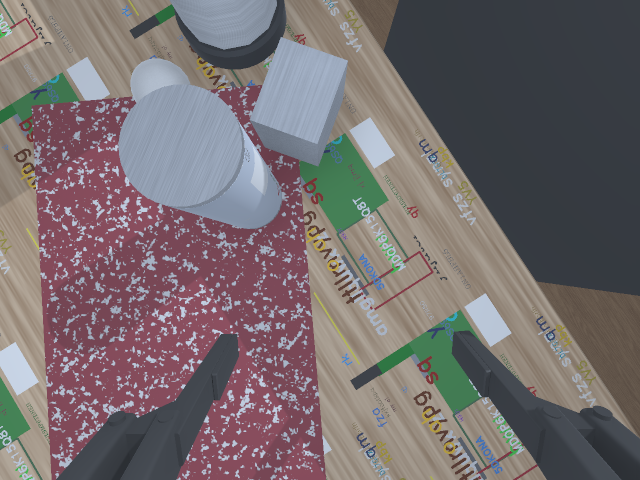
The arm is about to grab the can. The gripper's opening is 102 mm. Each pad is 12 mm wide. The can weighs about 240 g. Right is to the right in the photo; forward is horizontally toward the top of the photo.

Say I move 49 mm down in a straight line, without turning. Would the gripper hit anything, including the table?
No
